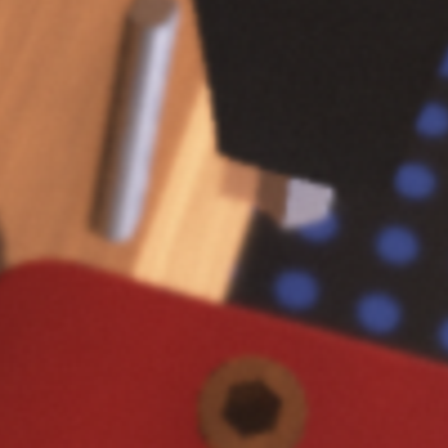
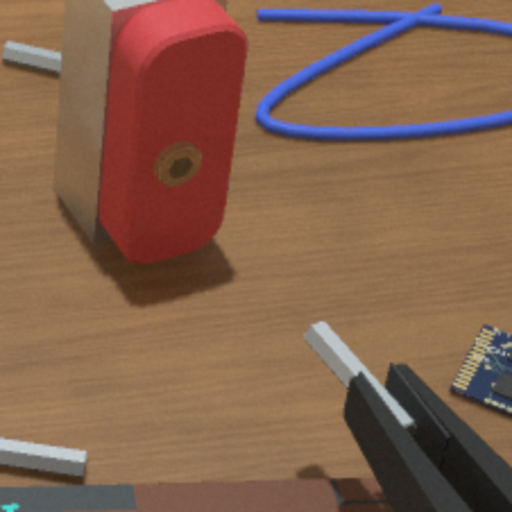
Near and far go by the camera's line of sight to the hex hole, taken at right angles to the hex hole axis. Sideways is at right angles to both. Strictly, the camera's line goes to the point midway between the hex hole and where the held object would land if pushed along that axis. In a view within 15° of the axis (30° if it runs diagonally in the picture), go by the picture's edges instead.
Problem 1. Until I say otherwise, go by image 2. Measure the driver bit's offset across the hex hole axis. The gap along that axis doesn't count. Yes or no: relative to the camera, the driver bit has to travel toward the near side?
No

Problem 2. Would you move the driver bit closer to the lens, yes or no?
No
